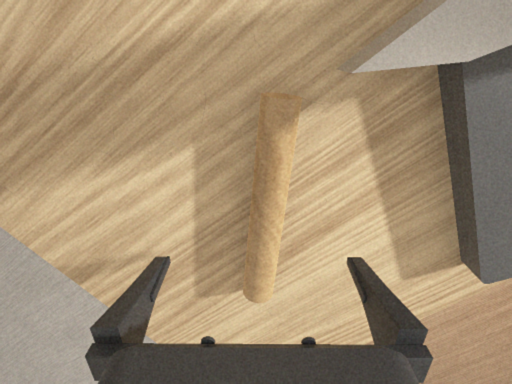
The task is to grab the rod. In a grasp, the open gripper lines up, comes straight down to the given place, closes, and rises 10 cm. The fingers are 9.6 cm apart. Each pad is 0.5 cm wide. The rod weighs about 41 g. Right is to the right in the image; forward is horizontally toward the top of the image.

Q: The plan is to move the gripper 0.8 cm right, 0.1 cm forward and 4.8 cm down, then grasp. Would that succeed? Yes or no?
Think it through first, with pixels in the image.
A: Open fingertips: [200, 213] and [339, 213]
Their height above the table: 1.3 cm
Way in: clear.
The fingers overlap it by 1.1 cm from their tips.
Width at the pads: 2.3 cm
Once gripped, the pads press on it about 5° from head-on.
Weight: about 41 g
Center of mass: [267, 209], 0.3 cm horizontally from the middle of where it's gripped
The pads can hold that.
Answer: Yes
